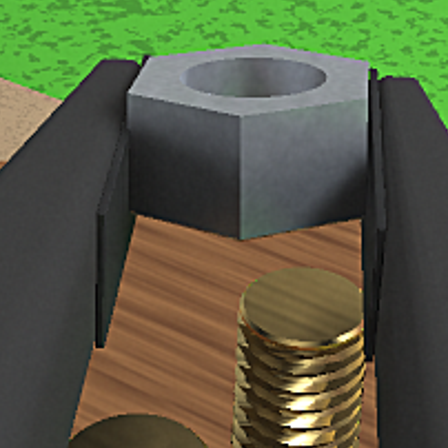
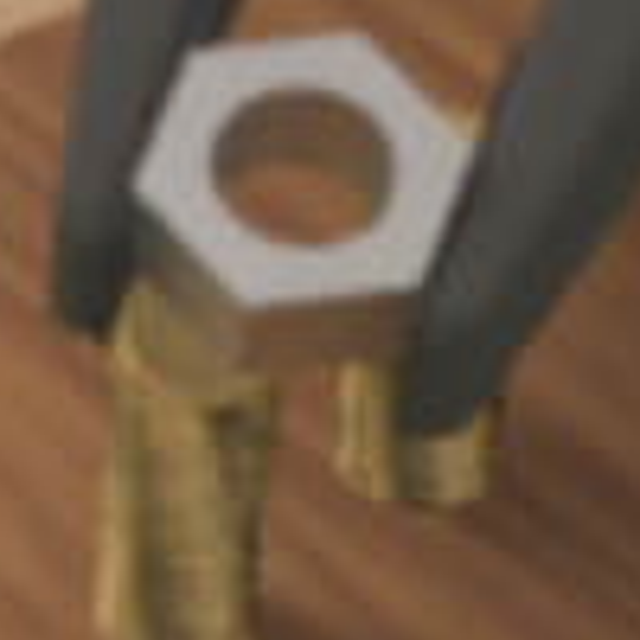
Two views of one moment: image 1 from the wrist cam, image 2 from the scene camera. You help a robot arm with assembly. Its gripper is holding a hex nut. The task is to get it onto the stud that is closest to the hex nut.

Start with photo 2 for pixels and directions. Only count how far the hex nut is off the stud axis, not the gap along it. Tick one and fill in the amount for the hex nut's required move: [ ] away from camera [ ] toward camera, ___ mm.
Away from camera, 0.7 mm

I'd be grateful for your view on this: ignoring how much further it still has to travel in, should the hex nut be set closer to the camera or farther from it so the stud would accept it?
farther

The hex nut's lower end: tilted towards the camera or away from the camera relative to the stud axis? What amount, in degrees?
away, 11 degrees

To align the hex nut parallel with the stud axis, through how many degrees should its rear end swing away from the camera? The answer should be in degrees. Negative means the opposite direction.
11

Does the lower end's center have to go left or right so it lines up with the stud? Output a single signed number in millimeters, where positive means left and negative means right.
5.1

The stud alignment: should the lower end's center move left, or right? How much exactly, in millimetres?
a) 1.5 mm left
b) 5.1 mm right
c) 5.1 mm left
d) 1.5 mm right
c
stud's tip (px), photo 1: (305, 302)
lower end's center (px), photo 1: (253, 192)
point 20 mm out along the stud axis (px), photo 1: (320, 100)
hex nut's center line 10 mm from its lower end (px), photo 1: (253, 78)
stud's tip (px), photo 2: (204, 334)
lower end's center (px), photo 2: (291, 244)
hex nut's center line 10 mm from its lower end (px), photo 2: (303, 168)
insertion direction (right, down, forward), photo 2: [0.03, 0.70, 0.71]
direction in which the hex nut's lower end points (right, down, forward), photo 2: [0.05, 0.55, 0.84]
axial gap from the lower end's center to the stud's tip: 11.1 mm
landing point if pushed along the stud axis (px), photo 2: (278, 350)
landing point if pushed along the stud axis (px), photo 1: (246, 302)

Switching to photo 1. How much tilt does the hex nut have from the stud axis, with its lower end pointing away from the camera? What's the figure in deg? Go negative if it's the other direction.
-11

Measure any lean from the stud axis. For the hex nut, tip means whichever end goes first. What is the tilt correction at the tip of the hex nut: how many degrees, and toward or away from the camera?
11° away from the camera
